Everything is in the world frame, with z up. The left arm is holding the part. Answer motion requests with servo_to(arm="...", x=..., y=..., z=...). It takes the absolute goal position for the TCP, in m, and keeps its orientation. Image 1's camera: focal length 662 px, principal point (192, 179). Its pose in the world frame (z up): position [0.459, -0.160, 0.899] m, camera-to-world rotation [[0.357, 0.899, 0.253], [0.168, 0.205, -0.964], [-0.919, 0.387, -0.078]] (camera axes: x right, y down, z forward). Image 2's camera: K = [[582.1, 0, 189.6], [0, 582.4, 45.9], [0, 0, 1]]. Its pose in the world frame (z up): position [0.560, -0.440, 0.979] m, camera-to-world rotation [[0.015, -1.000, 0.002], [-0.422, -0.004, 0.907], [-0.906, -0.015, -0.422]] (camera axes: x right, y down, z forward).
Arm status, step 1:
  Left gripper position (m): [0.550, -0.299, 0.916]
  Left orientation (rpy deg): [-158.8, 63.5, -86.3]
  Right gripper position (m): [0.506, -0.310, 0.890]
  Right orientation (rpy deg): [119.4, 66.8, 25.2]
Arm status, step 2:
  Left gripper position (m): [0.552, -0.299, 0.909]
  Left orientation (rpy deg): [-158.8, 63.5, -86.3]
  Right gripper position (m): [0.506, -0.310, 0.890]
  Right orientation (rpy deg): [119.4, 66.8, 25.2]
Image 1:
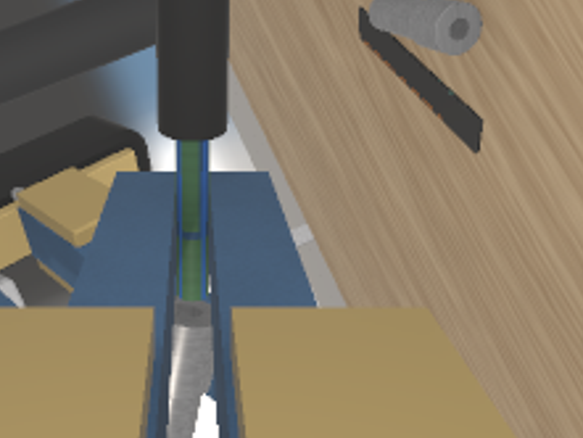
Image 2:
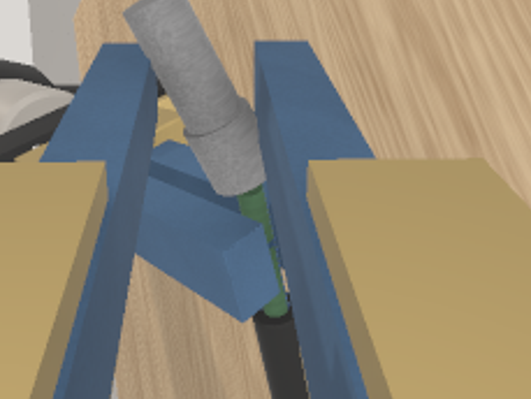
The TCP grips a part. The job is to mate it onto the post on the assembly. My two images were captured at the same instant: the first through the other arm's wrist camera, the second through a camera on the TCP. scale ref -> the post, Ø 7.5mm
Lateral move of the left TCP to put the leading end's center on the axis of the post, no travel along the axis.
servo_to(arm="left", x=0.553, y=-0.297, z=0.908)

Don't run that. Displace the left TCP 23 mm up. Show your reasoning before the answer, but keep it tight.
Now at [0.552, -0.299, 0.909]
Move by [0.000, 0.000, 0.023]
x: 0.552 + 0.000 = 0.552
y: -0.299 + 0.000 = -0.299
z: 0.909 + 0.023 = 0.932
=> servo_to(arm="left", x=0.552, y=-0.299, z=0.932)

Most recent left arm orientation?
[-158.8, 63.5, -86.3]
